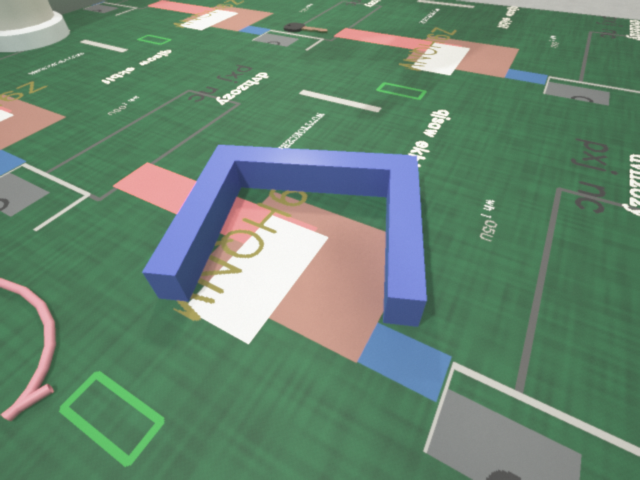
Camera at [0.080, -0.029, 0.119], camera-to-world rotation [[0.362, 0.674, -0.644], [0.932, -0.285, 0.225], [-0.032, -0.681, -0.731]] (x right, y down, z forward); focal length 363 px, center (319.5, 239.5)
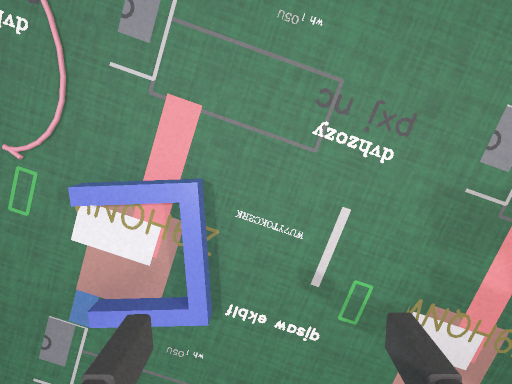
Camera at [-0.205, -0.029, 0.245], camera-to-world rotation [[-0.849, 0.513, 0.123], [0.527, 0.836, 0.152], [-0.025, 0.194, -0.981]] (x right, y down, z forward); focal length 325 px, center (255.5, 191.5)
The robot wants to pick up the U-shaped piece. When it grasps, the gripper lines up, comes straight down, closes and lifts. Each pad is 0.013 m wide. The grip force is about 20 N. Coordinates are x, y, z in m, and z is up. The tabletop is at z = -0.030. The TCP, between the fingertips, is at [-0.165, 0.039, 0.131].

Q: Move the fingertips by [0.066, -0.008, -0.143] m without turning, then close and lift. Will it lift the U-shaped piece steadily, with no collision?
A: Yes

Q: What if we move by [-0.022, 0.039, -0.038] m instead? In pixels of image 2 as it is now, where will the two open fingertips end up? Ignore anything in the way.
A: [255, 324] and [433, 323]

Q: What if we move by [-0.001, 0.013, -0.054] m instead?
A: [199, 289] and [361, 287]

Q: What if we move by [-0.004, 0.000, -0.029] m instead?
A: [180, 290] and [371, 289]

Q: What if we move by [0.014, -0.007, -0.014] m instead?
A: [128, 314] and [337, 312]
